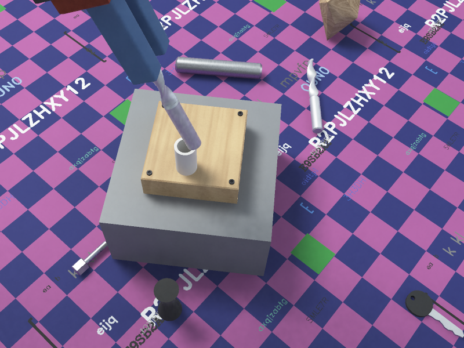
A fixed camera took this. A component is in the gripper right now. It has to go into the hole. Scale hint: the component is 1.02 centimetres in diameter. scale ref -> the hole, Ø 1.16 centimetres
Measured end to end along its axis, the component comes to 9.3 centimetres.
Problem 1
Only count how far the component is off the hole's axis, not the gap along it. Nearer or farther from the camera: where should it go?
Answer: farther

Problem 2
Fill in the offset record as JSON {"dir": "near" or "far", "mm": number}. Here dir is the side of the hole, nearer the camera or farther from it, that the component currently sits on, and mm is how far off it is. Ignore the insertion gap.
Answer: {"dir": "near", "mm": 7.5}

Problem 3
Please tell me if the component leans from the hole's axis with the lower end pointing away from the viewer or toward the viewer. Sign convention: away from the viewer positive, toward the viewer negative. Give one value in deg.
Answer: -9

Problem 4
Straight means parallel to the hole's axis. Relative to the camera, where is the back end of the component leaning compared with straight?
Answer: Away from the camera

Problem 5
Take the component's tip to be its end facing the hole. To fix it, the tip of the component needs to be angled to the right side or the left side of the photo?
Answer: It needs to be angled to the left side.

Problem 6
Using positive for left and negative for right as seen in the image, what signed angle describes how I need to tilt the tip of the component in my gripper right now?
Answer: 20°

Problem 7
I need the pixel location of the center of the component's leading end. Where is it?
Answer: (194, 145)

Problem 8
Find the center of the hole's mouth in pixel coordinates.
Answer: (185, 146)

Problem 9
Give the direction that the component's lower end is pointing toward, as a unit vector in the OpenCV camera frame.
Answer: [0.32, 0.60, 0.73]

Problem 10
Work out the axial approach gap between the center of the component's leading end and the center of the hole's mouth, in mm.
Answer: 10.7 mm

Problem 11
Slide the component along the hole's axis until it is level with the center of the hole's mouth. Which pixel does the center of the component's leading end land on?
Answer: (195, 154)
